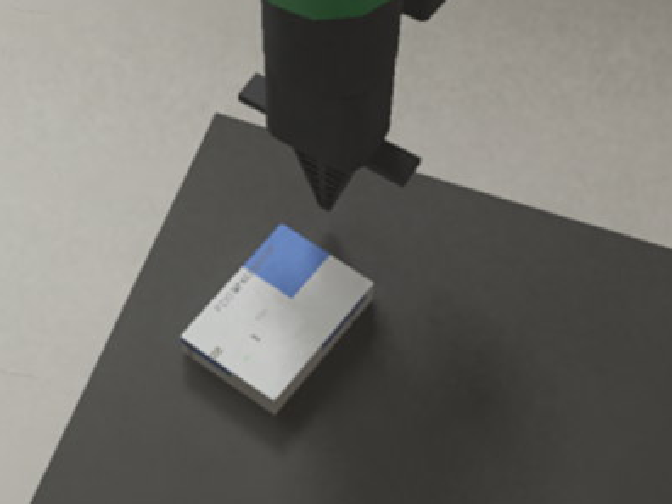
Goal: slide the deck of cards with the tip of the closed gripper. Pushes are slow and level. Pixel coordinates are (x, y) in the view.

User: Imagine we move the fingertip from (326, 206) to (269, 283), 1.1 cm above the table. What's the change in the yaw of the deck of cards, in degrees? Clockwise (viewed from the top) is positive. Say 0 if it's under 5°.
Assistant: -13
